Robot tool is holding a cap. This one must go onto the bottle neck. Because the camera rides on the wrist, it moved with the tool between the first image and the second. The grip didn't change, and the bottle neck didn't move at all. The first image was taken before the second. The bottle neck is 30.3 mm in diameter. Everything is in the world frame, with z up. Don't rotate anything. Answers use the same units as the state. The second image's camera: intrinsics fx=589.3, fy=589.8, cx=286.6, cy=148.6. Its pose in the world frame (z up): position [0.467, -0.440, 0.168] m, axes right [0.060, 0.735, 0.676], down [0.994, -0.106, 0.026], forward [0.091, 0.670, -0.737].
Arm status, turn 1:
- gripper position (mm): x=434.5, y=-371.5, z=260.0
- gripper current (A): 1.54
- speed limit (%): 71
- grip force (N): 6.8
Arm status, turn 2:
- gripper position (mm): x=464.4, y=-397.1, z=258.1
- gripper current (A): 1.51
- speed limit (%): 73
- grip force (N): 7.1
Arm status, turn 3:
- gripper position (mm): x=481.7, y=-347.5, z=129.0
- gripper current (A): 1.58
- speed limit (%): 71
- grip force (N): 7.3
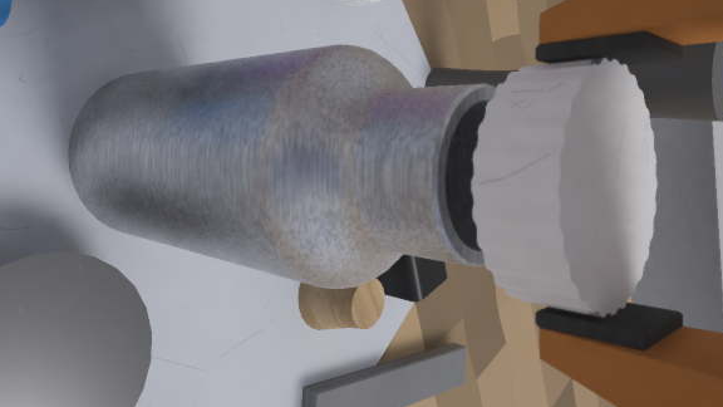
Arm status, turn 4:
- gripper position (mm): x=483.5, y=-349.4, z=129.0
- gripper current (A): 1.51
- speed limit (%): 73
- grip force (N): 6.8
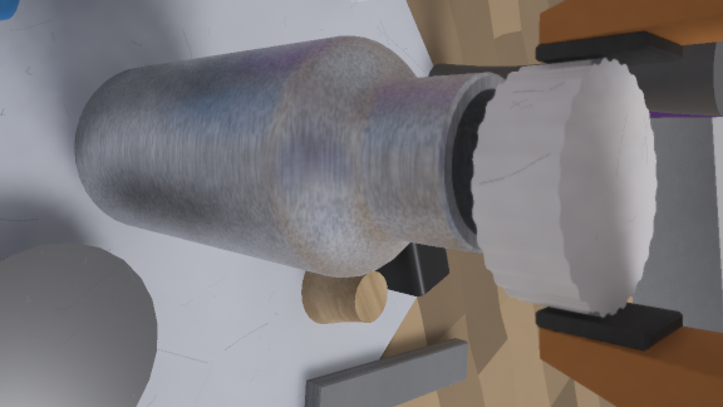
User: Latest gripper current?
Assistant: 1.51 A
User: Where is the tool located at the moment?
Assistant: x=483.5, y=-349.4, z=129.0
